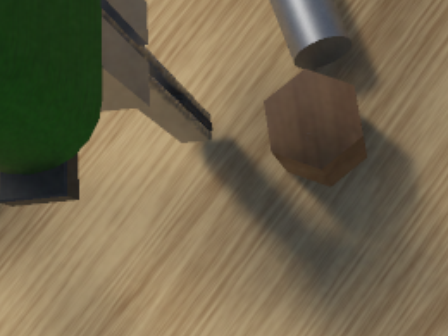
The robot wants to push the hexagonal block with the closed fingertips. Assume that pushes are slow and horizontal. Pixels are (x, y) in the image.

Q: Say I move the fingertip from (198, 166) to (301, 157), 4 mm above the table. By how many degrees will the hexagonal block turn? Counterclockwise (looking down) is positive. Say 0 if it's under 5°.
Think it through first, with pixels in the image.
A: In the image, it goes mostly right.
The center of mass is at (318, 131). Projected to the push's height, it's at (322, 139).
The push's line passes below the center of mass.
Pushing right, below the center of mass, turns it counterclockwise.
Answer: 8
